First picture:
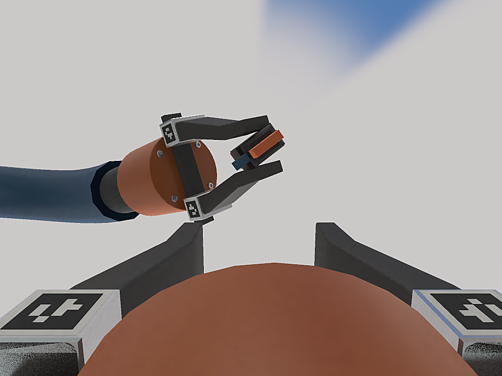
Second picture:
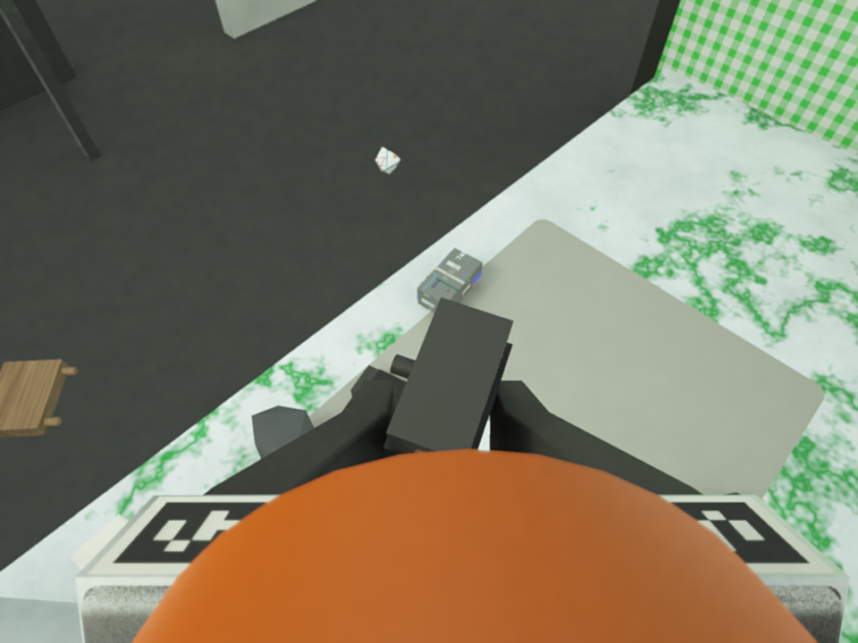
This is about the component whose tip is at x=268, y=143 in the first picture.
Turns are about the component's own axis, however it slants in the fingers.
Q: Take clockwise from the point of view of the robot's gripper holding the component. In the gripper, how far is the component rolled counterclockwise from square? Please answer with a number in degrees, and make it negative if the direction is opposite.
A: -20
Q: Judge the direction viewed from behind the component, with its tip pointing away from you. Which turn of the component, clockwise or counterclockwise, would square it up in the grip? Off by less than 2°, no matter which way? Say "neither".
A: counterclockwise
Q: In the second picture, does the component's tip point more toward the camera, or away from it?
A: away
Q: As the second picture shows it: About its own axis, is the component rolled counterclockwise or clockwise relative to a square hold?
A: clockwise
